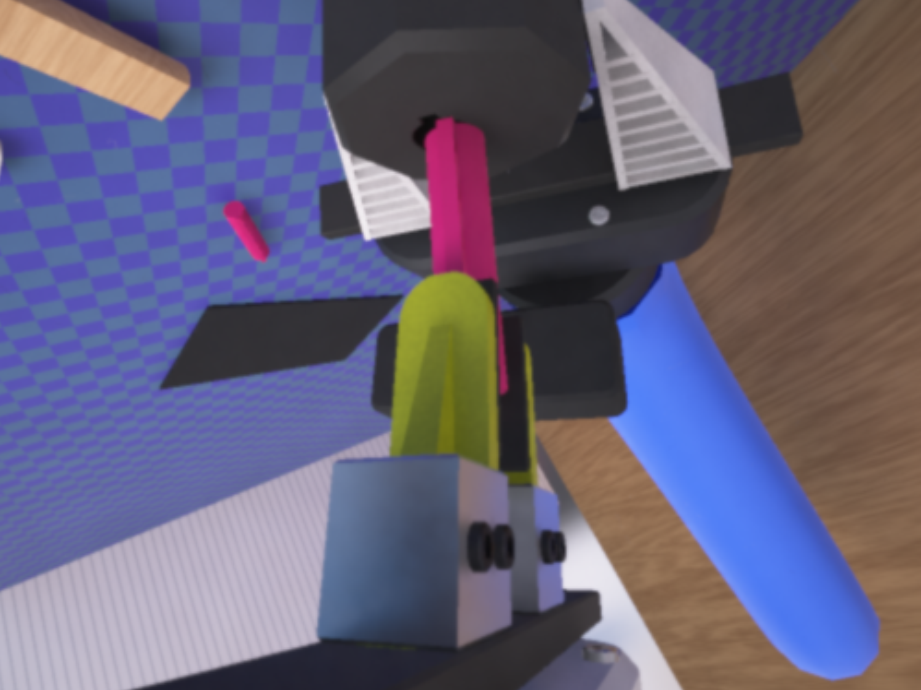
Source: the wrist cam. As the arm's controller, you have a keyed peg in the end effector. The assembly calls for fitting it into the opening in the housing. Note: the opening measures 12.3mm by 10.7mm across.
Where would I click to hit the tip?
[454, 138]

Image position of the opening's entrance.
[443, 136]

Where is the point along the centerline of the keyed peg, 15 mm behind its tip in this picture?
[460, 217]

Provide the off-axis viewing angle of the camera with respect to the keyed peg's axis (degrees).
58

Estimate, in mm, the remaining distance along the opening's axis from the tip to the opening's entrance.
0.4 mm

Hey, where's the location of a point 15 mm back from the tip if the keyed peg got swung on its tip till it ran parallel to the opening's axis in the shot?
[460, 218]

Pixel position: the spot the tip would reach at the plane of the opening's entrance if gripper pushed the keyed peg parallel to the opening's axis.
[454, 137]
